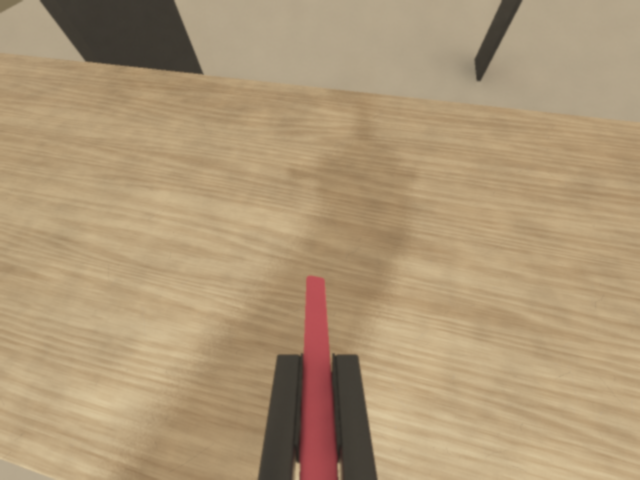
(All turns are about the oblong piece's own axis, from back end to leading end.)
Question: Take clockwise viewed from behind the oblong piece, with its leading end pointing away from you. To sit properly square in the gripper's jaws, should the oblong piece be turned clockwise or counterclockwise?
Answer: Counterclockwise
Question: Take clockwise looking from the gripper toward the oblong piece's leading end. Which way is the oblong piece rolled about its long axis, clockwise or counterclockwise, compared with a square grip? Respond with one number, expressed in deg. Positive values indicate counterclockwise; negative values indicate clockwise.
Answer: -15.0
